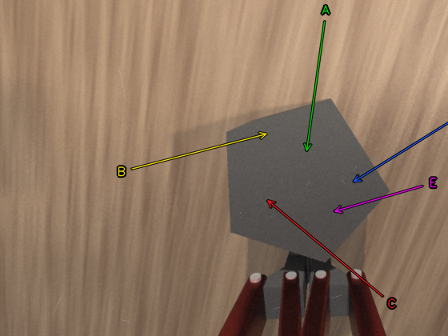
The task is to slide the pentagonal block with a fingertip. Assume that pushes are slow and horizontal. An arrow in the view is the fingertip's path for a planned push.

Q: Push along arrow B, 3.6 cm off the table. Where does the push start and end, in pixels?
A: From [131, 168] to [266, 133]

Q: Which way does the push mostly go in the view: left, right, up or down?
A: right

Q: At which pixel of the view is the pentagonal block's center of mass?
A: [305, 171]

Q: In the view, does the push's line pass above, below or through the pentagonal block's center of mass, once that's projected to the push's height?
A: Above it

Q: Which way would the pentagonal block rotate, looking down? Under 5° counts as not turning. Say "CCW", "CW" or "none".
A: CW
